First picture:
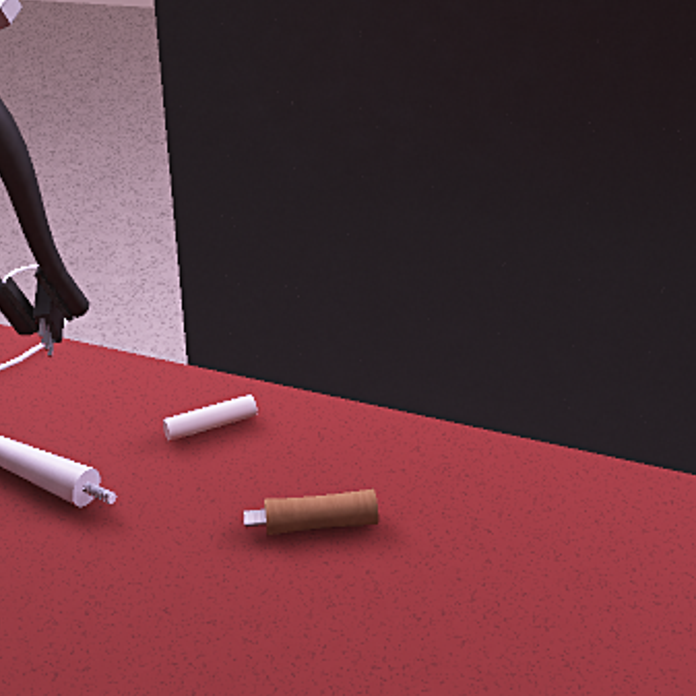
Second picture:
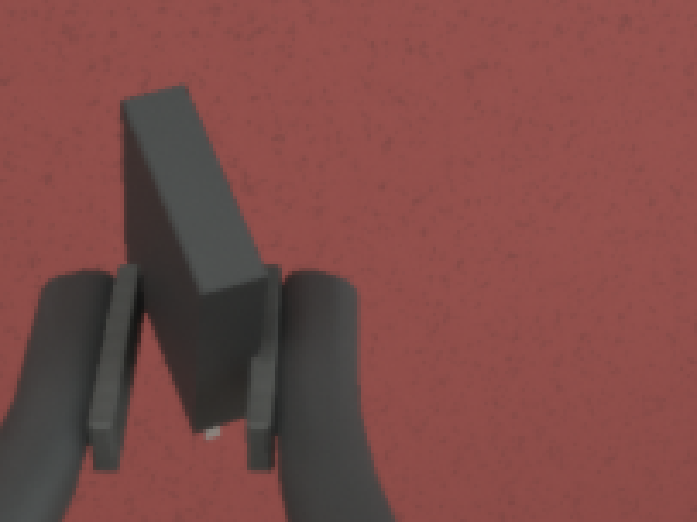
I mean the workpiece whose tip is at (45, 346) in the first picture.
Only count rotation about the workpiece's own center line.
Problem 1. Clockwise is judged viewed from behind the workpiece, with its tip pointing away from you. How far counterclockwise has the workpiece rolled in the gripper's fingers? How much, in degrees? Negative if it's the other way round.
22
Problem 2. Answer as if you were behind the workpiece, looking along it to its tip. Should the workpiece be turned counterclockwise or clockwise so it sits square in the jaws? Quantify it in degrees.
Clockwise, 22°
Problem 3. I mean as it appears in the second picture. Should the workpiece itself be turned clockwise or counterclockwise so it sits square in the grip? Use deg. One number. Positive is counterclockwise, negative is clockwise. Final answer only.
-22
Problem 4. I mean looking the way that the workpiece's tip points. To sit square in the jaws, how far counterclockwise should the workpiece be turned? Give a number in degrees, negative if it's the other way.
-22
